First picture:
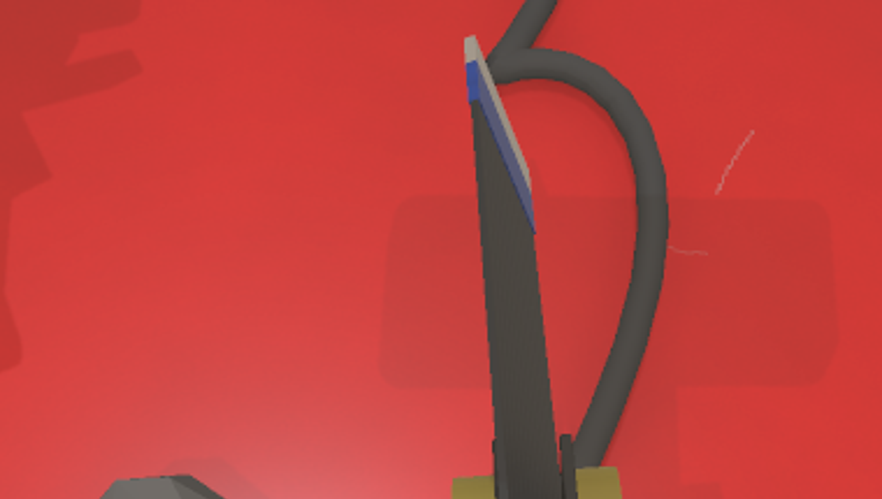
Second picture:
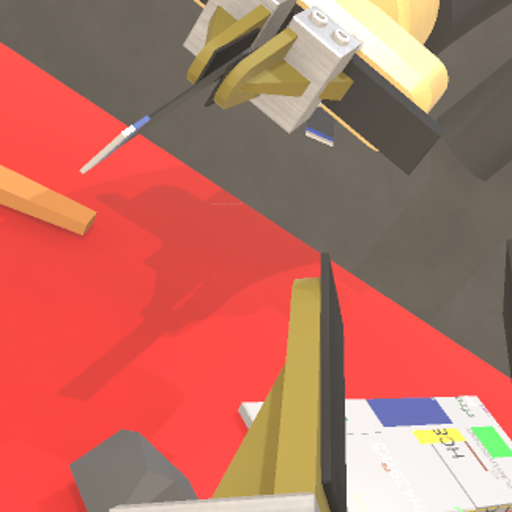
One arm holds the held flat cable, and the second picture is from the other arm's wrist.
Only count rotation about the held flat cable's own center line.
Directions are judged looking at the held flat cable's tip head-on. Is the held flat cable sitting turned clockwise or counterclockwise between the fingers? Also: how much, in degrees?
clockwise, 15°

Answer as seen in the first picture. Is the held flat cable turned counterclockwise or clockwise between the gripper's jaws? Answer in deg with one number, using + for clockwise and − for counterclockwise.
-15

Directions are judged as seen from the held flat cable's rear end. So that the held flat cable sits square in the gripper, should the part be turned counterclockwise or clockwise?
clockwise

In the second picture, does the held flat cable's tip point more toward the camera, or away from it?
toward

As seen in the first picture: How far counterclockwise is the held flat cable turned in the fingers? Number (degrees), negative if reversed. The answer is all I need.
15
